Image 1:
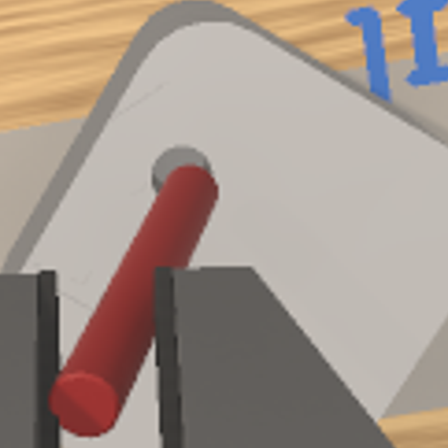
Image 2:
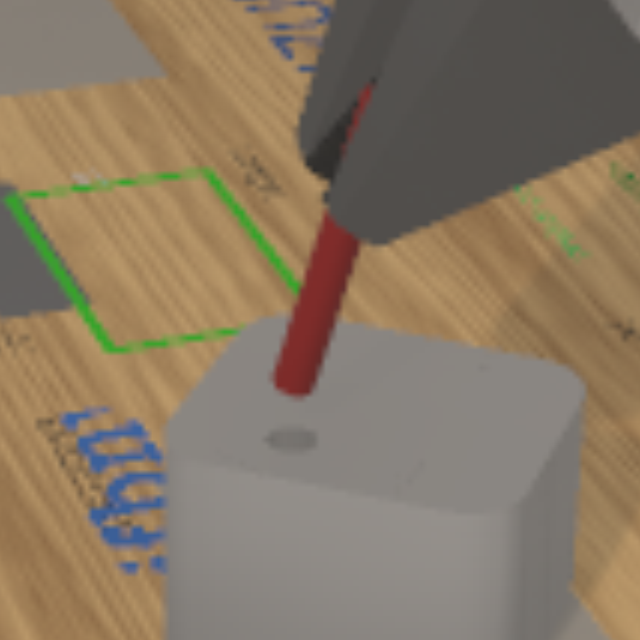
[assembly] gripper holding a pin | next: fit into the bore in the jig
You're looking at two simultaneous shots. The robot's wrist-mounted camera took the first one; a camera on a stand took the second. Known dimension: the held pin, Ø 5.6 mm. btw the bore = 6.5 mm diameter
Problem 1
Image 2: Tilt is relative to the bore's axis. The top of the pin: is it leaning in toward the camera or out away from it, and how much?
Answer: In toward the camera, 11 degrees
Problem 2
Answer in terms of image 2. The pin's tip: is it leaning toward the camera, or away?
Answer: away
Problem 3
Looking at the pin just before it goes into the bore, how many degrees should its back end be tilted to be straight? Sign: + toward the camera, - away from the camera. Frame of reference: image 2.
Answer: -11°
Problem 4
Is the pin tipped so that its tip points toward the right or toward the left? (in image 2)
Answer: Its tip points toward the left.
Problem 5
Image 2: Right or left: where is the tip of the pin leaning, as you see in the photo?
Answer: left
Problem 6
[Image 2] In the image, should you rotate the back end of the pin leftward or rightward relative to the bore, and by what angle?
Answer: Leftward, 13°
